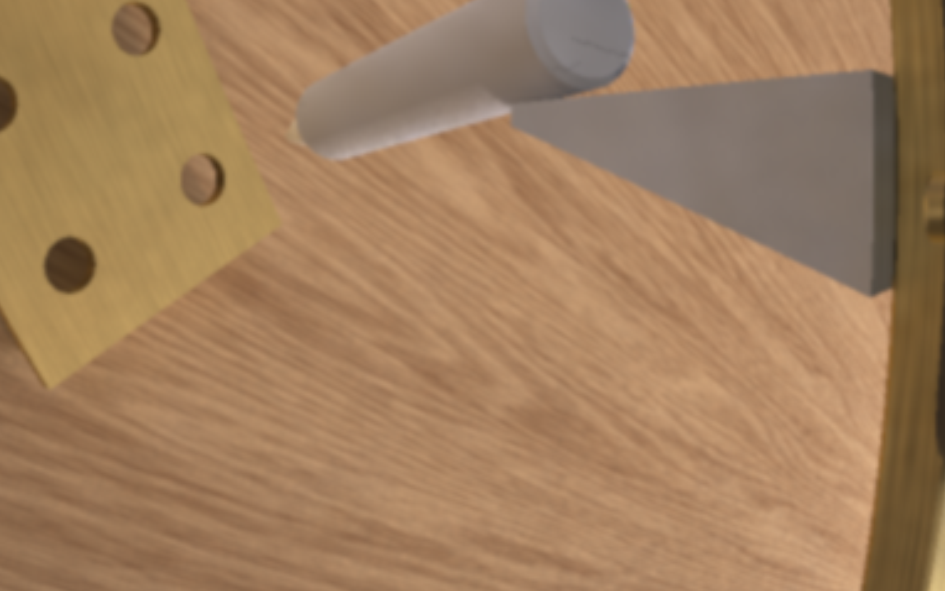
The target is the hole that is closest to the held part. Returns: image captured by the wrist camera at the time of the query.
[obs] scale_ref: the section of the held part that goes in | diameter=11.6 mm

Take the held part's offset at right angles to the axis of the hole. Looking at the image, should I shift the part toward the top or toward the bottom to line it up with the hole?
Shift it toward the bottom of the image.
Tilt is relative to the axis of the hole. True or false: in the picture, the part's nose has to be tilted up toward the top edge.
True
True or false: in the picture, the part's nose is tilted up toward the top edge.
False
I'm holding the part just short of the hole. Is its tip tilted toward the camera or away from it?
Away from the camera.
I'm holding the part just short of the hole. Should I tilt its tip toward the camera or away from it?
Toward the camera.
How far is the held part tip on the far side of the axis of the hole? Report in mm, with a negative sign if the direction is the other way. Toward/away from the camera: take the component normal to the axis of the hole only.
-0.4
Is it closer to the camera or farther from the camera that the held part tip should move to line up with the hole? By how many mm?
0.4 mm farther
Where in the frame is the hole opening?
[203, 179]
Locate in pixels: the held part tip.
[291, 135]
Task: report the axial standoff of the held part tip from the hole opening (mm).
34.7
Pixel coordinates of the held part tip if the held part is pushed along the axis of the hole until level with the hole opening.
[201, 140]
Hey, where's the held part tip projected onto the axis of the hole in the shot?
[293, 181]
